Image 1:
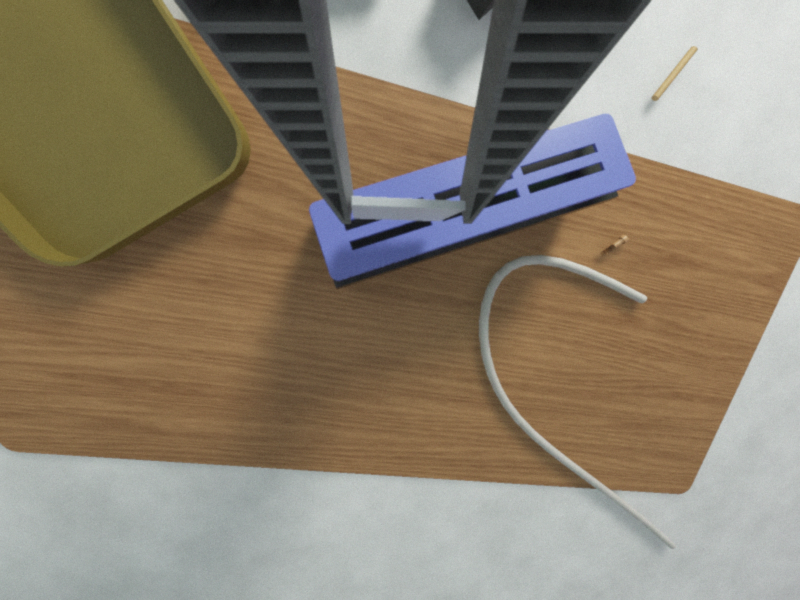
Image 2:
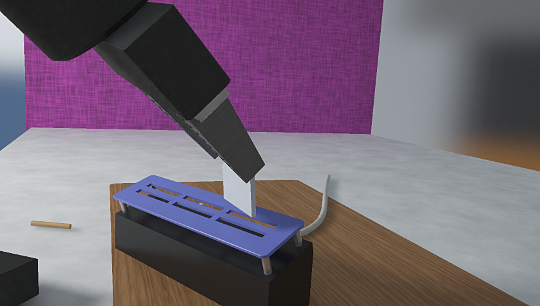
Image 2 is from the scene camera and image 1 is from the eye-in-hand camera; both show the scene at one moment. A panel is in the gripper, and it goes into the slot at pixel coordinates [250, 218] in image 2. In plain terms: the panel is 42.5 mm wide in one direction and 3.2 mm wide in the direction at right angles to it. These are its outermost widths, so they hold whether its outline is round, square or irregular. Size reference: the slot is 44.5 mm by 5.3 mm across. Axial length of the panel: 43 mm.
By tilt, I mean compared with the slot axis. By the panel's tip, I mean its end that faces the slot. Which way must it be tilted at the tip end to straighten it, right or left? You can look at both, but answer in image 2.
right

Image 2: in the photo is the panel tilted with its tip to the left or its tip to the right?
left

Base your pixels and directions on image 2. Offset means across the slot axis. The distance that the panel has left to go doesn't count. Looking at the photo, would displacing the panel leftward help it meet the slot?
No

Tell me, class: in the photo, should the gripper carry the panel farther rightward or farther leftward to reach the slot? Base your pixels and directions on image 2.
It should carry it farther rightward.

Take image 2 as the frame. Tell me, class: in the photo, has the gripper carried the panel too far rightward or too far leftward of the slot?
It has carried it too far leftward.

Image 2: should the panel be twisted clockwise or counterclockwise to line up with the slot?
counterclockwise

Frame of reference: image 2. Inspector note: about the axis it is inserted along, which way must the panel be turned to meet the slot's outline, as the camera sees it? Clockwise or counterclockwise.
counterclockwise

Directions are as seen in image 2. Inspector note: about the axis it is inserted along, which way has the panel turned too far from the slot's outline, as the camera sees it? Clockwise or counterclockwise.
clockwise

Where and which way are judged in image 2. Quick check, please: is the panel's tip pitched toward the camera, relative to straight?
Yes

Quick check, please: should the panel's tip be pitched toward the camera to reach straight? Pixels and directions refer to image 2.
No
